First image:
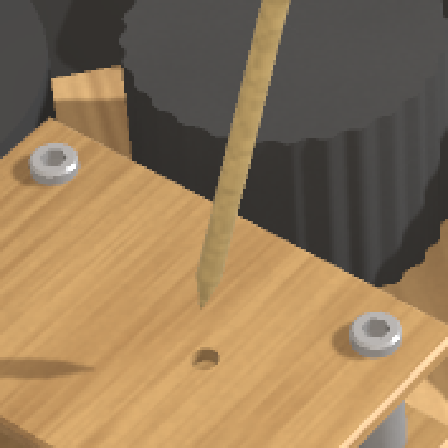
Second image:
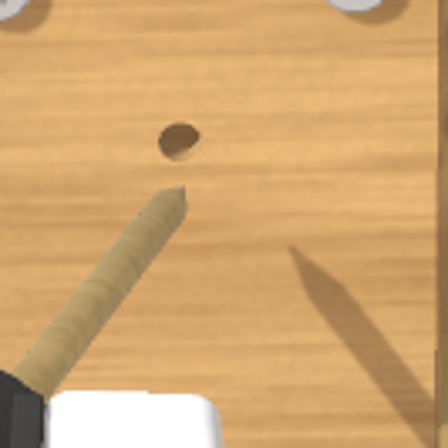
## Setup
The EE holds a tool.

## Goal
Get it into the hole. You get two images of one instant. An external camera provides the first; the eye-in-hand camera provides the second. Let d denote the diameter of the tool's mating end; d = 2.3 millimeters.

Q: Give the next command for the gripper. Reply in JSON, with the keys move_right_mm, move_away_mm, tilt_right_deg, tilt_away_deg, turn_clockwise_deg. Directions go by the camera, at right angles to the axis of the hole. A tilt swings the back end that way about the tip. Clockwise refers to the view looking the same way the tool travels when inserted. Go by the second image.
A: {"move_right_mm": 0.0, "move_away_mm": 0.2, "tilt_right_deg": 16, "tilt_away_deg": 6, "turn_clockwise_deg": 0}
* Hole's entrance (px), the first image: (204, 359)
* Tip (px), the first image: (201, 306)
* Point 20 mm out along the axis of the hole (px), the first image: (190, 202)
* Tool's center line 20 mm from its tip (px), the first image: (245, 123)
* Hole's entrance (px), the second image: (180, 142)
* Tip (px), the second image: (182, 188)
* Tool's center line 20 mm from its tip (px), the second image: (82, 318)
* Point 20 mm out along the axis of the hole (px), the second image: (187, 295)
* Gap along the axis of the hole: 7 mm
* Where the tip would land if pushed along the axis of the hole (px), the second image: (180, 139)
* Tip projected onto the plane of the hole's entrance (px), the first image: (206, 360)
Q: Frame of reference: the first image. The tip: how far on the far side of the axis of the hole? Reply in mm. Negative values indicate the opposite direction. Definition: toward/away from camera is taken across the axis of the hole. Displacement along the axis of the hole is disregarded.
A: 0
